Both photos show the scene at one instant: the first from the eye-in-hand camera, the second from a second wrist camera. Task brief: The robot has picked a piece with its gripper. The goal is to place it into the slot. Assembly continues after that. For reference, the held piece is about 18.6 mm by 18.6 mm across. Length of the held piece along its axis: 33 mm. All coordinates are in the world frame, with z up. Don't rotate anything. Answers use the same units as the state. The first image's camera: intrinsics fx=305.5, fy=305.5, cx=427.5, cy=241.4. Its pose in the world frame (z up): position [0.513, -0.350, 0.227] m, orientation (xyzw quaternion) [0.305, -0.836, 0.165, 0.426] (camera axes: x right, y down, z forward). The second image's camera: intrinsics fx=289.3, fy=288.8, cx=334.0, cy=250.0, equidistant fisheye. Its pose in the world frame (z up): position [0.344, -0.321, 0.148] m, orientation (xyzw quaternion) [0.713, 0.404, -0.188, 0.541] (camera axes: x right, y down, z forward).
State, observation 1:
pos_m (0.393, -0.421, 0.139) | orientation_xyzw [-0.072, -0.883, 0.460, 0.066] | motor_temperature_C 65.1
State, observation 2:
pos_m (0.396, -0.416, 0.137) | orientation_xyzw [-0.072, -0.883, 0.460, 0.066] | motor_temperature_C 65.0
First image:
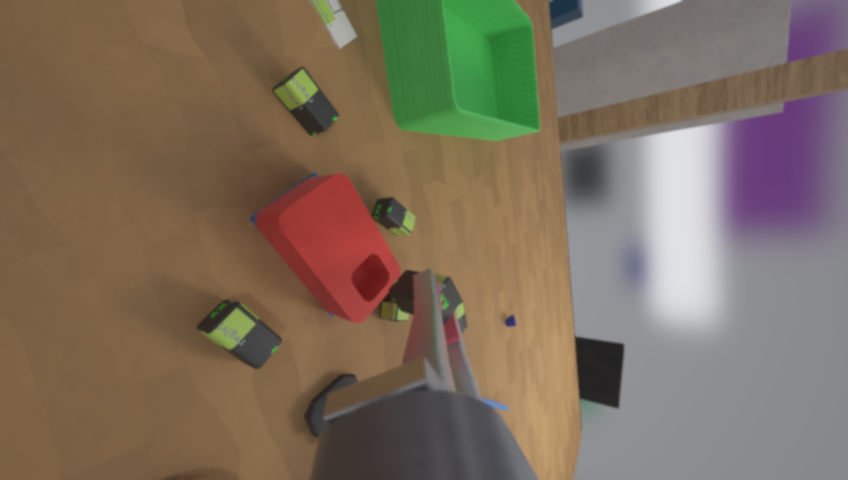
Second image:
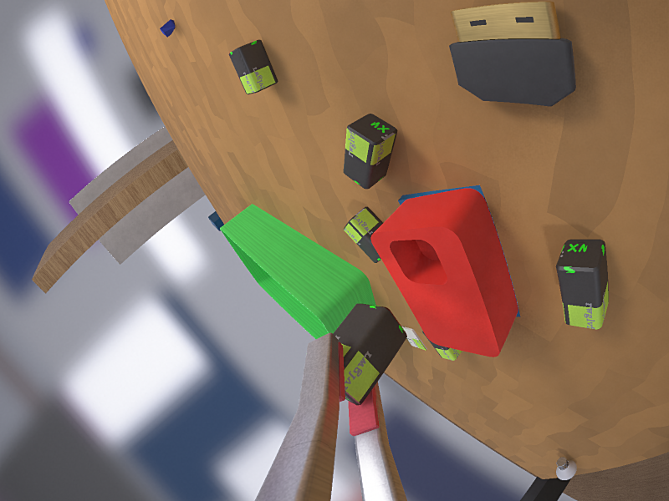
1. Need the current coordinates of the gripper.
(0.396, -0.416, 0.137)
